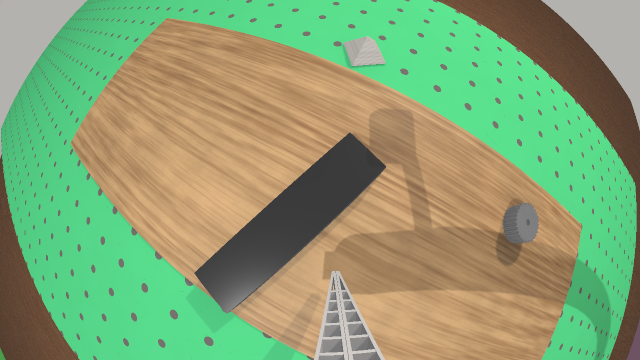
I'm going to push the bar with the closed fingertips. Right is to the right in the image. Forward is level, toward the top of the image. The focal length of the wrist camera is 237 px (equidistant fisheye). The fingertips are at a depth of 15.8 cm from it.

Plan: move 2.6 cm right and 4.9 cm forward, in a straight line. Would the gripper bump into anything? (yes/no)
no

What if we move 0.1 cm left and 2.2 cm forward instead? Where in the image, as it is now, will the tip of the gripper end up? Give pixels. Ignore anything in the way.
[334, 243]

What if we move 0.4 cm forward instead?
[335, 269]

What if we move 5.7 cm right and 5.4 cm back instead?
[409, 336]
